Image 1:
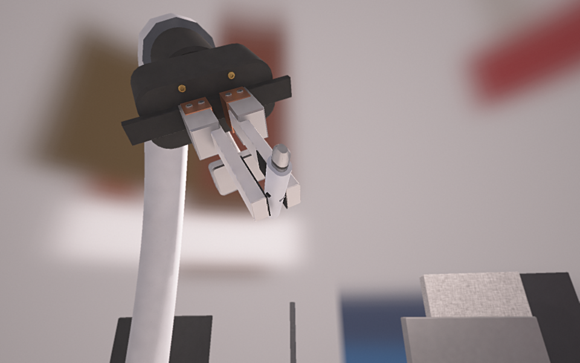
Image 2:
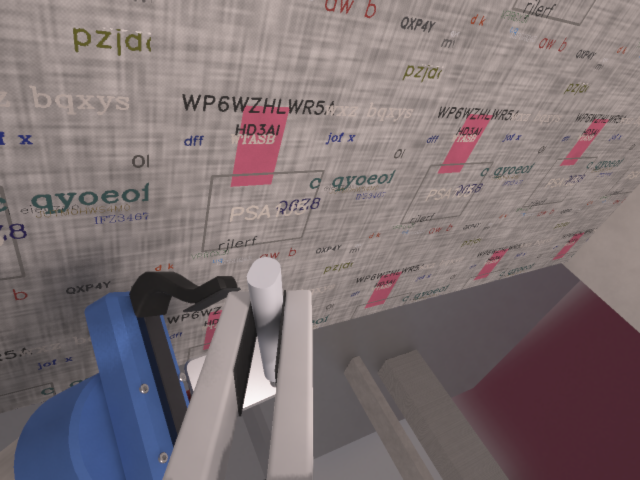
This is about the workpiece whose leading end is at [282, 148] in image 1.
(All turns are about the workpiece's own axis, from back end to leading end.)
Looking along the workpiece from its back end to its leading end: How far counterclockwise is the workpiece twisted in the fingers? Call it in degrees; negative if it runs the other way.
-20

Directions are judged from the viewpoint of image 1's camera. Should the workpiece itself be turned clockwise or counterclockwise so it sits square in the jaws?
clockwise

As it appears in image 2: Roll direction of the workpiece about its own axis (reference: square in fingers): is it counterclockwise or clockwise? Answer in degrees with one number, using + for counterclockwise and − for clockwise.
-20
